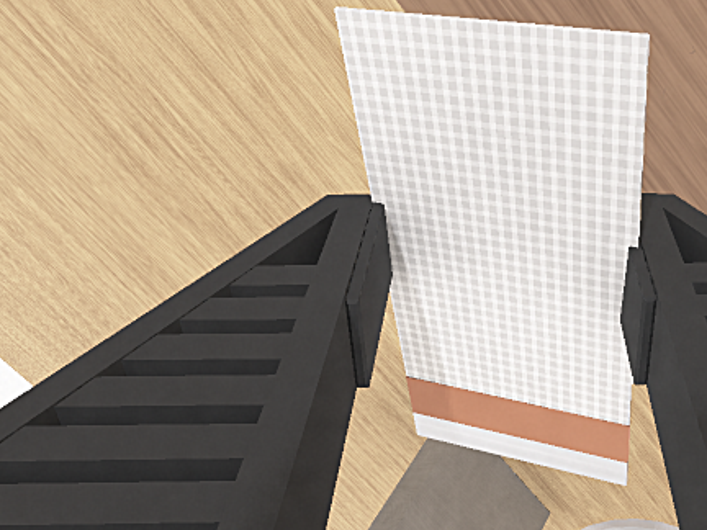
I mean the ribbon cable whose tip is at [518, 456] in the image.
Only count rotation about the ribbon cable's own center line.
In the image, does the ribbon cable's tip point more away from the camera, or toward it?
Away

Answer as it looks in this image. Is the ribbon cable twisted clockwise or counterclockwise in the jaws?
Clockwise

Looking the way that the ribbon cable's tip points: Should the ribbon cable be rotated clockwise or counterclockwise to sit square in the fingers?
Counterclockwise
